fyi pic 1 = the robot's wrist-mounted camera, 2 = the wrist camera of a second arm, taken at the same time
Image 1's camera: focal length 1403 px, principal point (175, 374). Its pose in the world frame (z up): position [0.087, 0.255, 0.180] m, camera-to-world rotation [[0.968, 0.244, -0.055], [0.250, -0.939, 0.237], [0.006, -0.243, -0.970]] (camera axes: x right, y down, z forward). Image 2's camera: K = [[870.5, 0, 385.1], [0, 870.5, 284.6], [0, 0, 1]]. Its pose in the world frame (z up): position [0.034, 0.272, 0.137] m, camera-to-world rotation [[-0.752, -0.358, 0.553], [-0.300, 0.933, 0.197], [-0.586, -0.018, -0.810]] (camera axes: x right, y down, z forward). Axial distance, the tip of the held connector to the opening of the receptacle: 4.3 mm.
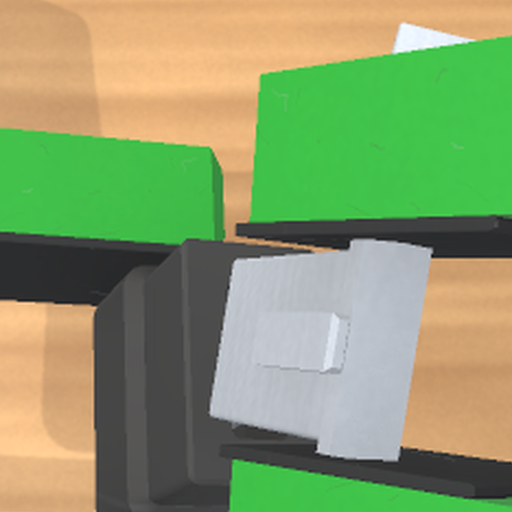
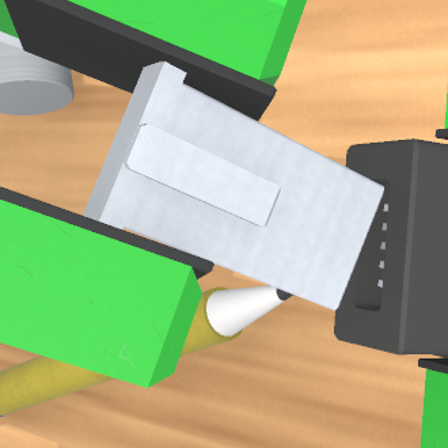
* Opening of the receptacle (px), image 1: (257, 361)
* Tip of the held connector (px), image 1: (245, 341)
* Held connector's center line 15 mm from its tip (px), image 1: (321, 347)
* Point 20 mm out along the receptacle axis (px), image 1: (363, 290)
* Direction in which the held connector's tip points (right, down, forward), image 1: [-0.32, -0.05, 0.95]
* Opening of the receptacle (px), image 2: (371, 244)
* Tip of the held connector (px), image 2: (351, 246)
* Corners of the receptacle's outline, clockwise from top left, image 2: (362, 179), (390, 178), (380, 312), (353, 307)
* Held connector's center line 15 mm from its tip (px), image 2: (220, 187)
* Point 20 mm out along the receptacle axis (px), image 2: (190, 231)
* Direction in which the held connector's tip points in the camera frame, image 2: [0.75, 0.33, 0.57]
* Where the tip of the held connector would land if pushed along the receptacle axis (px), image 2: (386, 249)
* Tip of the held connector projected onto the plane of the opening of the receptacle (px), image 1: (226, 355)

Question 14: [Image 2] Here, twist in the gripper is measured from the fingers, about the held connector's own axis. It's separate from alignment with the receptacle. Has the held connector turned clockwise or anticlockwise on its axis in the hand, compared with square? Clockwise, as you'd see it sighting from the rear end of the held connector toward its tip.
Clockwise

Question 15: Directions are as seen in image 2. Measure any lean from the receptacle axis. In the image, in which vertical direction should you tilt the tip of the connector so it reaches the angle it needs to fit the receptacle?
Up

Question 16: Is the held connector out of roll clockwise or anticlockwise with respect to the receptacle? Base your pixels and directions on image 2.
Clockwise

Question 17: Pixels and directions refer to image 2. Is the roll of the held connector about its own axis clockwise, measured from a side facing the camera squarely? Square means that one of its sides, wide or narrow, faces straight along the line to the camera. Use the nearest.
No

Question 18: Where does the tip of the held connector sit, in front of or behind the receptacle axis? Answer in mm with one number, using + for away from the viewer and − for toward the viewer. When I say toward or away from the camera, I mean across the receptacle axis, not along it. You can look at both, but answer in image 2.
-2.8

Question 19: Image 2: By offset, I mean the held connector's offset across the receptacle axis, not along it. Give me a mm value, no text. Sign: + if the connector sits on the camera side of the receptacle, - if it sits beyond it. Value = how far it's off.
2.8

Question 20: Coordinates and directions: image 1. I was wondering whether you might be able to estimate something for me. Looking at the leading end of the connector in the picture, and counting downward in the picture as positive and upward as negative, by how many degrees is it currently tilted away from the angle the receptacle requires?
-17°

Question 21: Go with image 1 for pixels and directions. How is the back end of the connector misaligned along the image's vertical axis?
Tilted down
